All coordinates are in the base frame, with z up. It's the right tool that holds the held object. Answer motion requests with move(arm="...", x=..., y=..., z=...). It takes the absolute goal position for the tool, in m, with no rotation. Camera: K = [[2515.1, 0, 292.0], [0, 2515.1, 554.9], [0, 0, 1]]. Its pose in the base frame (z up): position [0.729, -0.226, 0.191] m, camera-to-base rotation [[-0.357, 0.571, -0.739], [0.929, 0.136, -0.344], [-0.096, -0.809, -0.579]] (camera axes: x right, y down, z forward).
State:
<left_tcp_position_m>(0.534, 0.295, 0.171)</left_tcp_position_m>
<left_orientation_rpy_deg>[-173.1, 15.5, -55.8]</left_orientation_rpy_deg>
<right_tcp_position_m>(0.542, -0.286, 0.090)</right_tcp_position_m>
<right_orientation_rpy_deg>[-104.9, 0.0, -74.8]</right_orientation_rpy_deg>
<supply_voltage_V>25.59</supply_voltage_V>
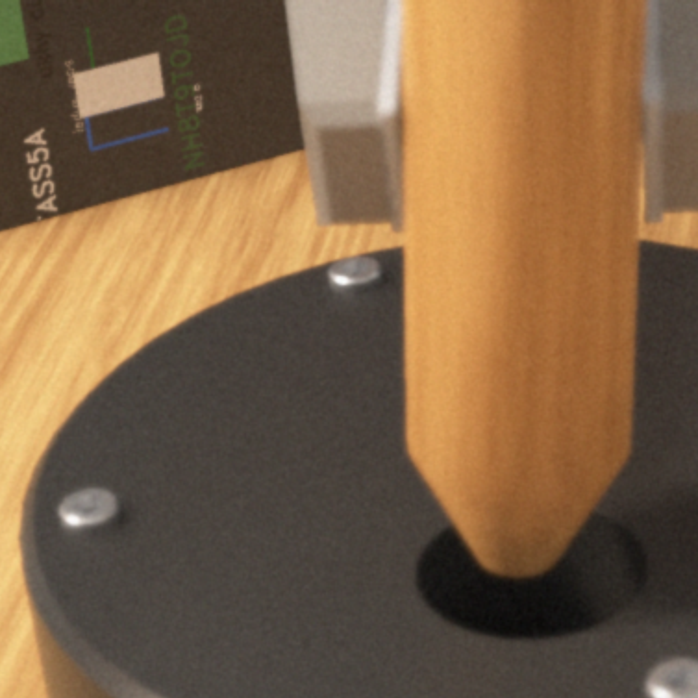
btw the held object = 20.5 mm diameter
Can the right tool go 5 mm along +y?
move(arm="right", x=0.542, y=-0.281, z=0.090)
